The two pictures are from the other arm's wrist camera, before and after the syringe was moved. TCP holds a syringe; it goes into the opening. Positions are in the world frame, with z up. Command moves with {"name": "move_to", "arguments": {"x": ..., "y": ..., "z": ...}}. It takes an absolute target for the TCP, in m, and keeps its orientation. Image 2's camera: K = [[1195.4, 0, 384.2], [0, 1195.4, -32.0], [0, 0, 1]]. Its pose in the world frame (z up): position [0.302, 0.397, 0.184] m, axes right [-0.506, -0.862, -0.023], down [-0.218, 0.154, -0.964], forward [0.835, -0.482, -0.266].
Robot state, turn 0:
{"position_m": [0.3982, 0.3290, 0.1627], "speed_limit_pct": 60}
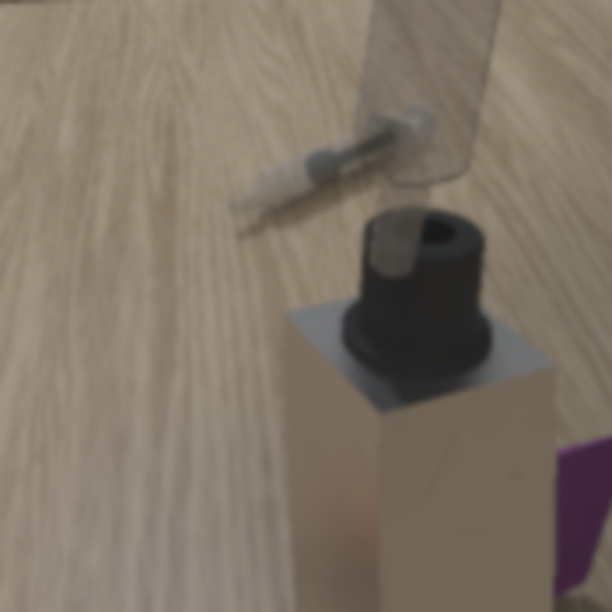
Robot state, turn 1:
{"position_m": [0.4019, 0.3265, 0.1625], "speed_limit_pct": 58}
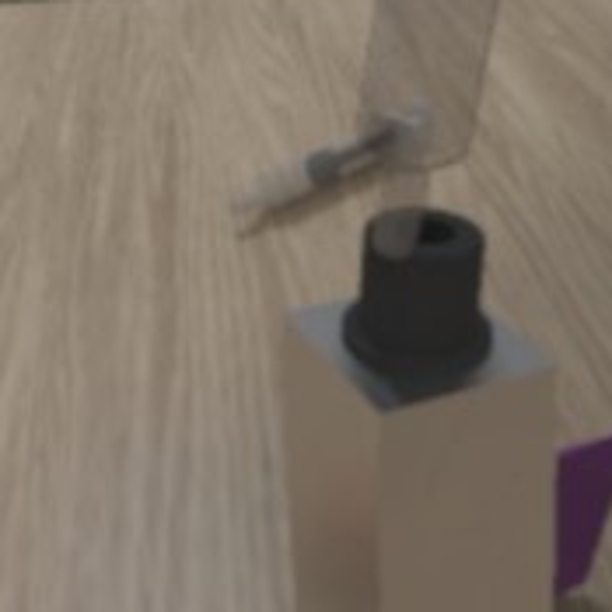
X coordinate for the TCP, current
0.4019 m

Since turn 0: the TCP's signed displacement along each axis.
[0.0037, -0.0025, -0.0002]
